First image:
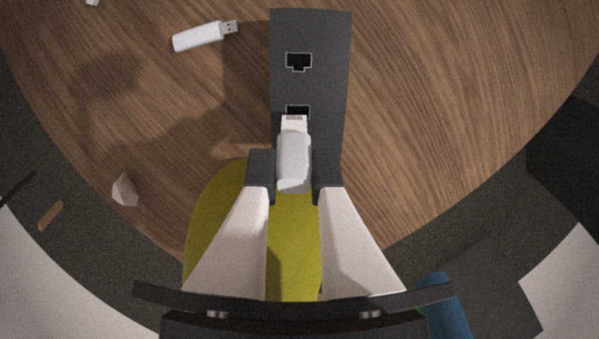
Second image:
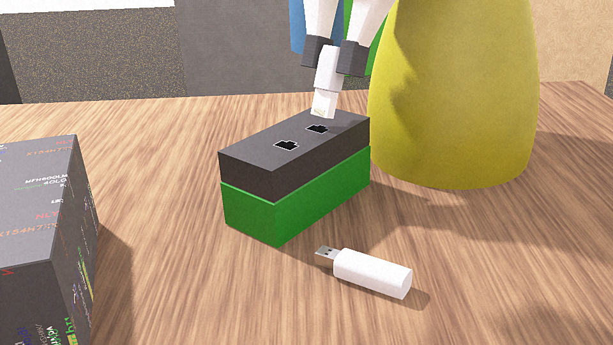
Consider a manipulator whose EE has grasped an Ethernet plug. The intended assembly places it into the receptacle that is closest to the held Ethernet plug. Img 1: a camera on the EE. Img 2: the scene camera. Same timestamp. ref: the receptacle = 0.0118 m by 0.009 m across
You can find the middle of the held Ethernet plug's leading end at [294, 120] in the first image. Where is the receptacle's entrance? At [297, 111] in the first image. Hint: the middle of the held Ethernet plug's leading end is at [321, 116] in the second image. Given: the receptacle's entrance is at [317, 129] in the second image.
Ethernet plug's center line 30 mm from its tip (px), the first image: [293, 167]
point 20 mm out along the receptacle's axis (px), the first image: [297, 124]
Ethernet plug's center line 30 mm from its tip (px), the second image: [332, 63]
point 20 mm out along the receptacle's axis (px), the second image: [316, 95]
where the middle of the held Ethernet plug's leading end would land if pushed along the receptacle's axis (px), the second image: [322, 128]
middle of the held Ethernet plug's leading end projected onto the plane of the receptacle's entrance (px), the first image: [294, 115]
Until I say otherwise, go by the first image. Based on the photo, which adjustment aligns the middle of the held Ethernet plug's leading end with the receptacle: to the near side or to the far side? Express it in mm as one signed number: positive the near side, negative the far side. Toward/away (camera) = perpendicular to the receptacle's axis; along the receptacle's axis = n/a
2.1
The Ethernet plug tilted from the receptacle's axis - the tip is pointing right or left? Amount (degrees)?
0°
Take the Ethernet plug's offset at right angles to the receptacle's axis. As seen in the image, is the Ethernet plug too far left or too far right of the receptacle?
Too far left
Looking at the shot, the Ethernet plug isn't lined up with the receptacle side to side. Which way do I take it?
Right
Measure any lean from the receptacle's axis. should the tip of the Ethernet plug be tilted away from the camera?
yes
